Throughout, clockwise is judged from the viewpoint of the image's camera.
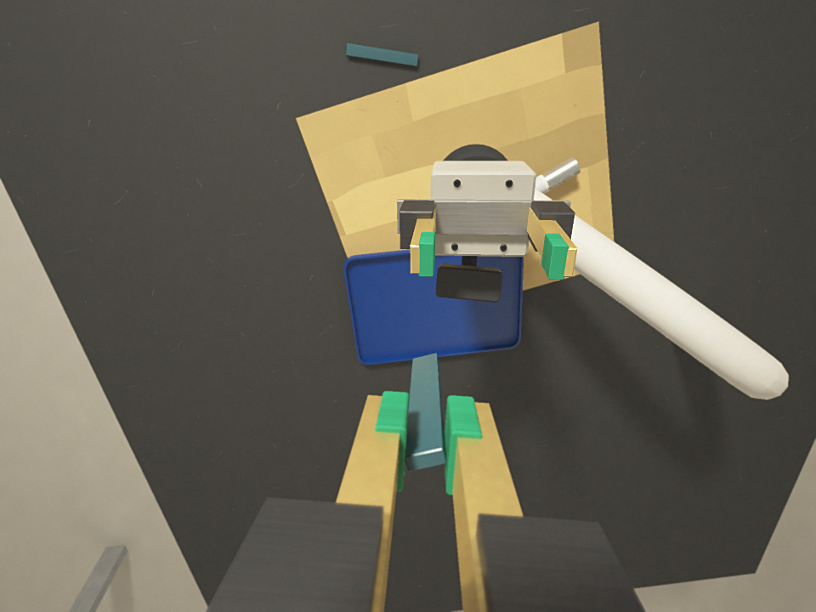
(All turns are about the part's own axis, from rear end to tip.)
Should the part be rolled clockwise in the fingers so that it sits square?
yes
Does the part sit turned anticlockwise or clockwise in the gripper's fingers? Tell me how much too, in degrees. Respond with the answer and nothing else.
anticlockwise, 18°
